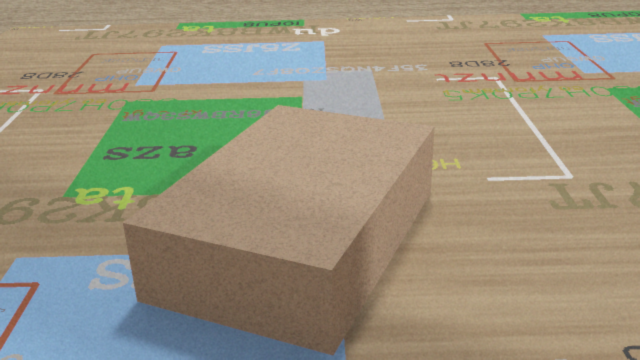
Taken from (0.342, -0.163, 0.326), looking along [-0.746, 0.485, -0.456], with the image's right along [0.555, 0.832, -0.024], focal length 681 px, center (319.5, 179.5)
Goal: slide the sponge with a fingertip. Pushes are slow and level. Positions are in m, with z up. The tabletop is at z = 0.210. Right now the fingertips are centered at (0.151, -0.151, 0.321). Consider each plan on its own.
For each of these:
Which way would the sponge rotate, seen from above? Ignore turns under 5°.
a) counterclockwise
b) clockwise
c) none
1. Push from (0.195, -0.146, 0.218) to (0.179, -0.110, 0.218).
b
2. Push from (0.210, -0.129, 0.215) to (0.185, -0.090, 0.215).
b
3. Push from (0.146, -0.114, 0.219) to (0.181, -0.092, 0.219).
a
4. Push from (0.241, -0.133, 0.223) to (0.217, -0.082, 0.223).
a
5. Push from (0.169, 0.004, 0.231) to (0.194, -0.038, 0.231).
b
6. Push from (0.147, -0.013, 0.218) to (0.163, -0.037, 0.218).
c
